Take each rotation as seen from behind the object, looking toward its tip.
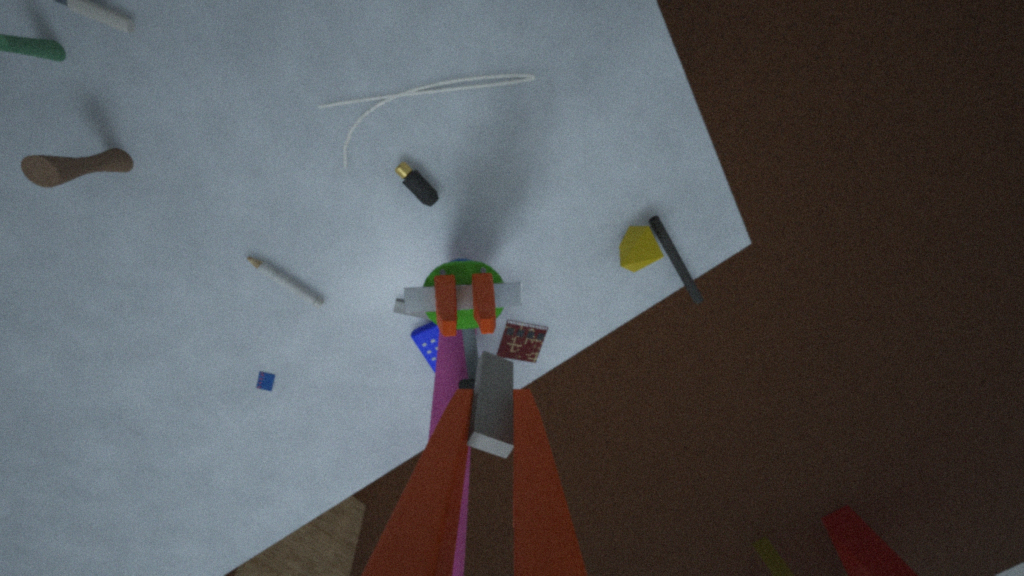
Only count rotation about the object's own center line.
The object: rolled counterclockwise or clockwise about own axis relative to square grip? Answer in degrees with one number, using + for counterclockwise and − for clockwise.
-25.4
